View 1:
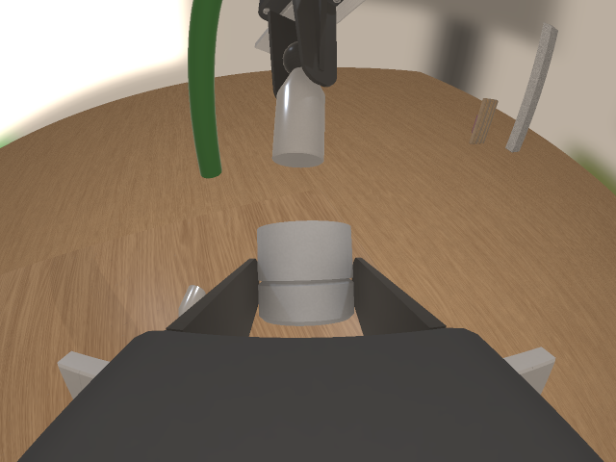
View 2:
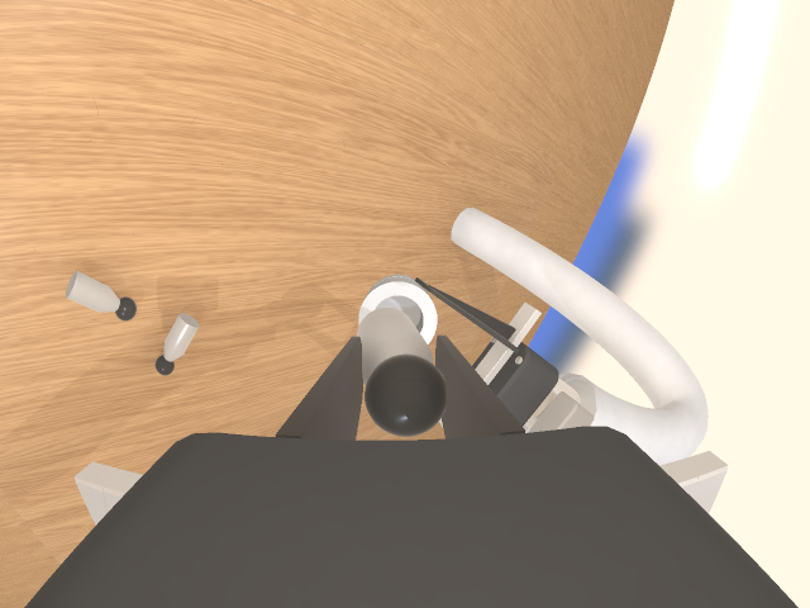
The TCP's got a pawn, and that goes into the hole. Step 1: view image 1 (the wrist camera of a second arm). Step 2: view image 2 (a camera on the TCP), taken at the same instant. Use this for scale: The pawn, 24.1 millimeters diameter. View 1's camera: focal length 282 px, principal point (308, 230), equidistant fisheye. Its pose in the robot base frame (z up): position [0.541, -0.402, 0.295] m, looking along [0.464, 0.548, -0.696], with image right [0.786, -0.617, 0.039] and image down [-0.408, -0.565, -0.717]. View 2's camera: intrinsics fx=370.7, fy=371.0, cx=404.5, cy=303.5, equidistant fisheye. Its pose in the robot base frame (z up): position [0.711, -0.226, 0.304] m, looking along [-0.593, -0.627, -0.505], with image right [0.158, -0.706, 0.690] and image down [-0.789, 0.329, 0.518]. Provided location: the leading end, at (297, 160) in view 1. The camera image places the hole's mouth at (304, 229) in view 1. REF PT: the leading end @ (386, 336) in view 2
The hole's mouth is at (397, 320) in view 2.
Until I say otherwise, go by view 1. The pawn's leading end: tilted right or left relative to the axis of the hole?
Left
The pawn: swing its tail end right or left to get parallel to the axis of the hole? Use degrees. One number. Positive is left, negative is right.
4
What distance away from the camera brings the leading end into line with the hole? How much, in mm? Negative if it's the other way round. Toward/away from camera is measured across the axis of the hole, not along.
-5
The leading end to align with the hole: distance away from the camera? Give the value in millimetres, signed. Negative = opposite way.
-5
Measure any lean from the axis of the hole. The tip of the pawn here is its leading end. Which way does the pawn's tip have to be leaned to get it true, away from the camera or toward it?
Toward
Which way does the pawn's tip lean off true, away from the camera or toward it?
Away
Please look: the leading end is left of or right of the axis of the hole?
Left
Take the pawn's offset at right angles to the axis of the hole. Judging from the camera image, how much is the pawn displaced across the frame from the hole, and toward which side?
2 mm toward the left
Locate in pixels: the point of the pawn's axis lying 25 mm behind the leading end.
(300, 113)
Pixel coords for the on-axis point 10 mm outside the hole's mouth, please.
(303, 206)
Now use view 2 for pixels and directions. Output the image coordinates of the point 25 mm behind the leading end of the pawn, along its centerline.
(392, 355)
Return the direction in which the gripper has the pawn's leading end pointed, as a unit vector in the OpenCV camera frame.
[-0.14, -0.18, 0.97]
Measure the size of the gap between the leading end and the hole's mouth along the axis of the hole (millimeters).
33
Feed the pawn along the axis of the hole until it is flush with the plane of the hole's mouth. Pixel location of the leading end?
(388, 318)
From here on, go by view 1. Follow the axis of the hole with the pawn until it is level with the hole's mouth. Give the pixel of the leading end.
(299, 231)
